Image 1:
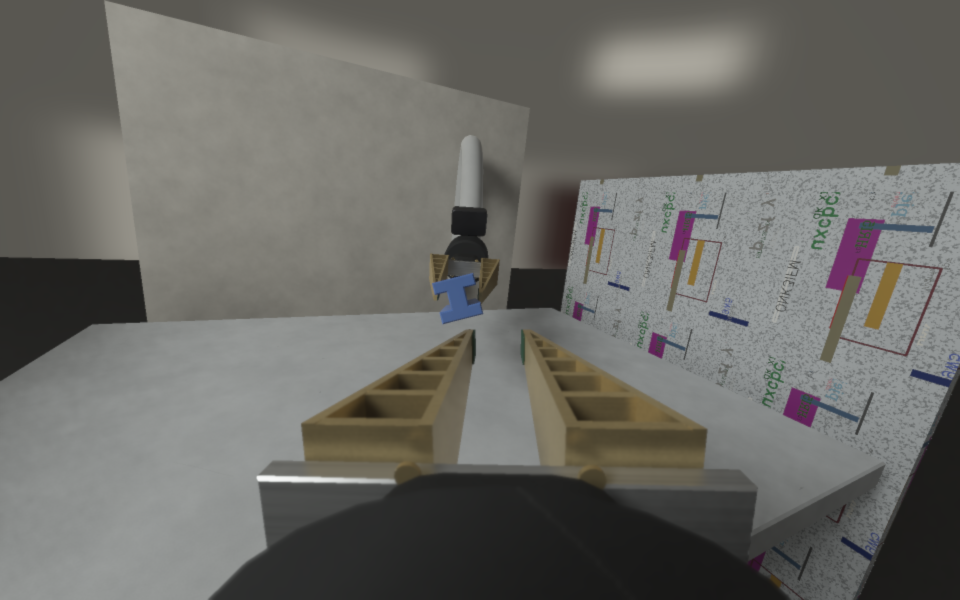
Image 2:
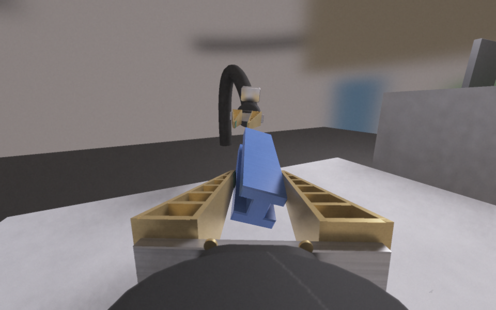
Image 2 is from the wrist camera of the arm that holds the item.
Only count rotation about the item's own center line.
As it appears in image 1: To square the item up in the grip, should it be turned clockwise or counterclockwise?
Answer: clockwise

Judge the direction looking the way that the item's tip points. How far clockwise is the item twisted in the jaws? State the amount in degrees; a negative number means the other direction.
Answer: 18.9

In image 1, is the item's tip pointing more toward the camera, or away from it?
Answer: toward
